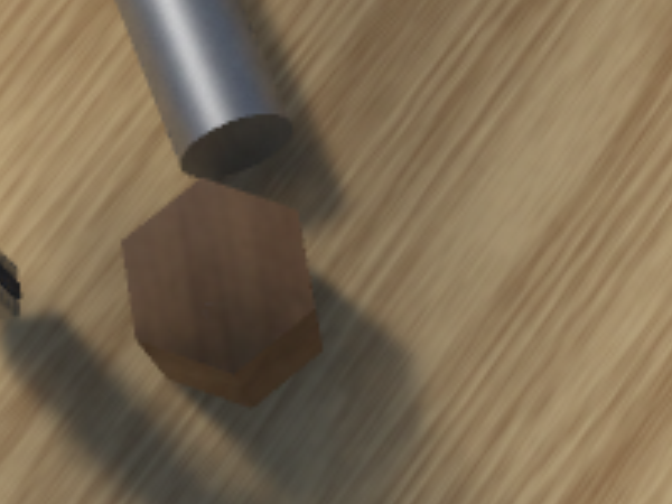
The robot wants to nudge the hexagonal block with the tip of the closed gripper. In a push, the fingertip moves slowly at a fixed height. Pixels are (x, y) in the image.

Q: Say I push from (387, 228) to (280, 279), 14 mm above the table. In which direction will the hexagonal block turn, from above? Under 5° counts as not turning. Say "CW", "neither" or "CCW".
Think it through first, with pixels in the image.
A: In the image, it goes mostly left.
The center of mass is at (228, 299). Projected to the push's height, it's at (230, 303).
The push's line passes through the center of mass.
Pushing left, through the center of mass, slides it with almost no turn.
Answer: neither
